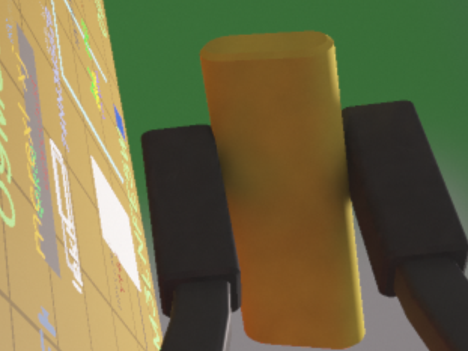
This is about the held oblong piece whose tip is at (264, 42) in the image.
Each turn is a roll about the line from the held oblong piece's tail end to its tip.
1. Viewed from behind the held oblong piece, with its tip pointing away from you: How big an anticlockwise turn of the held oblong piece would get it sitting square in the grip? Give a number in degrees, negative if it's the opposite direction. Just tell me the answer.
-18.9

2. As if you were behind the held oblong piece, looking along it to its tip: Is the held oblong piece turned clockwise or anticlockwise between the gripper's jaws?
Anticlockwise

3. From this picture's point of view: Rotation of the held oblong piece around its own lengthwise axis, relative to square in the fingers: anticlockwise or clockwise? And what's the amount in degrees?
18.9 deg clockwise
